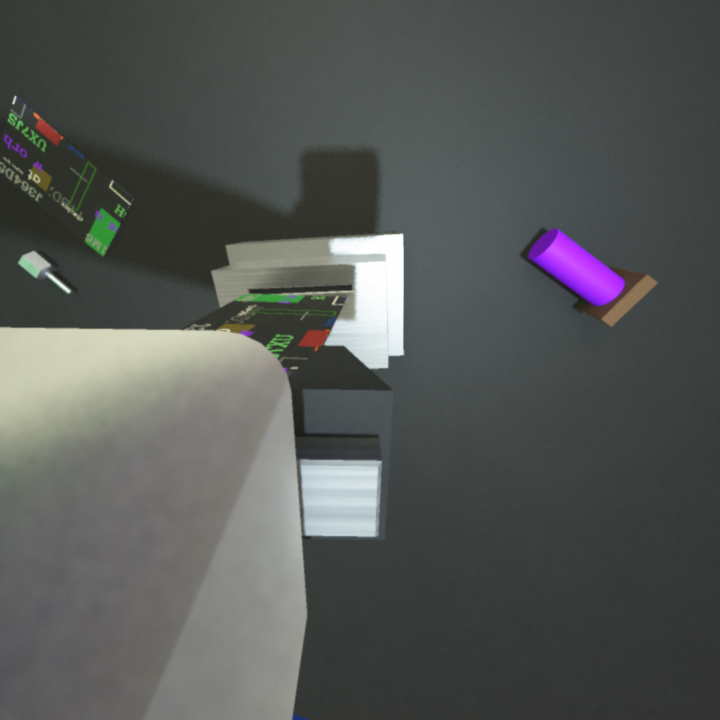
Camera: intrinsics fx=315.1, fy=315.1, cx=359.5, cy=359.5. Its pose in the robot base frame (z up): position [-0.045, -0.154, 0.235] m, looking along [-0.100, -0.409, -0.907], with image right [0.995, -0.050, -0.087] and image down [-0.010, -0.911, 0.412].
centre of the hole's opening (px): (299, 290)
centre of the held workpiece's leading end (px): (296, 296)
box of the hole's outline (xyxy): [248, 284, 352, 295]
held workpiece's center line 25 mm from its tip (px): (281, 308)
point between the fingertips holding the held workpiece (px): (229, 354)
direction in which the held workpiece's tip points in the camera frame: [0.08, -0.41, 0.91]
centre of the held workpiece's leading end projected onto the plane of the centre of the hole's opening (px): (297, 294)
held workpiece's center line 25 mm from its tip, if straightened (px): (281, 308)

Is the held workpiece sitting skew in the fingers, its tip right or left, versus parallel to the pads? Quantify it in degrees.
right, 4 degrees

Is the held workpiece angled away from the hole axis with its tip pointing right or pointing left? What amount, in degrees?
0 degrees

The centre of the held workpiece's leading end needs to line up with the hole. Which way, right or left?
right

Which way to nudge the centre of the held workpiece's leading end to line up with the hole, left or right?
right

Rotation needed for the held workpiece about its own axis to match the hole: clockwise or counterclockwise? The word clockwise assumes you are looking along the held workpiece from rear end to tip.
counterclockwise

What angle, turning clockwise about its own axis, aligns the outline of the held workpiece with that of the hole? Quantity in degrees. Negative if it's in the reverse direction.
-4

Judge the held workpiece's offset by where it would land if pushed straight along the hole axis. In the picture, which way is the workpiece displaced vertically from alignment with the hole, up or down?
Down

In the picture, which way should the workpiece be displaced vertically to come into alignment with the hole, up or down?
Up

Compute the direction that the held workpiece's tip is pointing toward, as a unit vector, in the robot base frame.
[-0.01, 0.00, -1.00]

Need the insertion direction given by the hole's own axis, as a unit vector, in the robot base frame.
[0.00, 0.00, -1.00]
